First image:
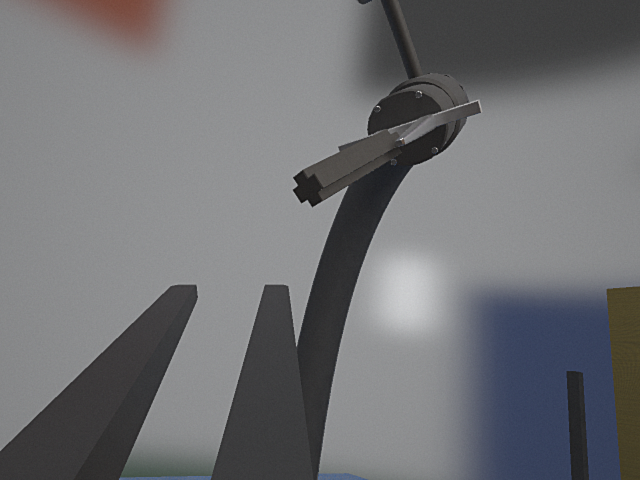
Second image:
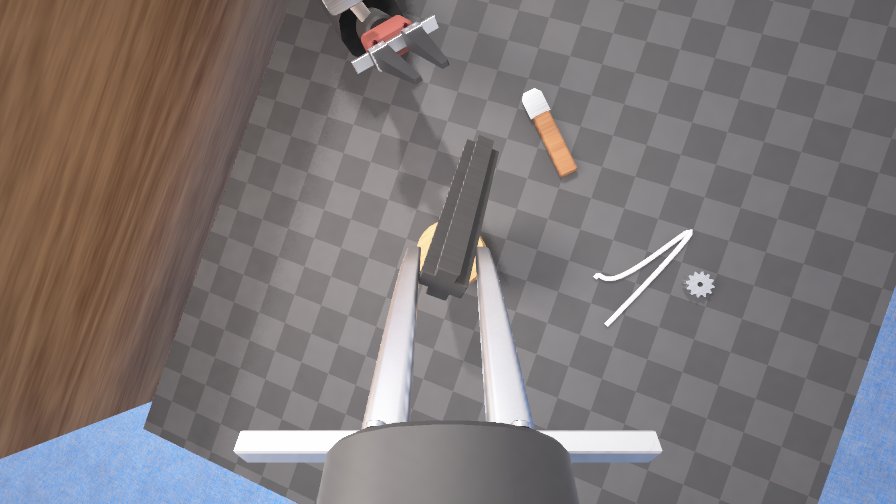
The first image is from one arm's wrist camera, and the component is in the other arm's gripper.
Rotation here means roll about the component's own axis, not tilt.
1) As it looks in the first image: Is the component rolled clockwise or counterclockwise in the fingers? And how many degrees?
17° counterclockwise
